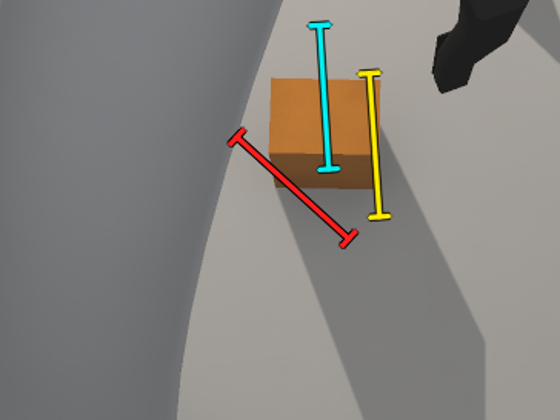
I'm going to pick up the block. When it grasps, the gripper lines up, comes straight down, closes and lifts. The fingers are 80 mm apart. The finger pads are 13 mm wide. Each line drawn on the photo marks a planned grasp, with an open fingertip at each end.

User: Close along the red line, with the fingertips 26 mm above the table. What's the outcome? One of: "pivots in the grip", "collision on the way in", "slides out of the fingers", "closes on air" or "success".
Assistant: slides out of the fingers
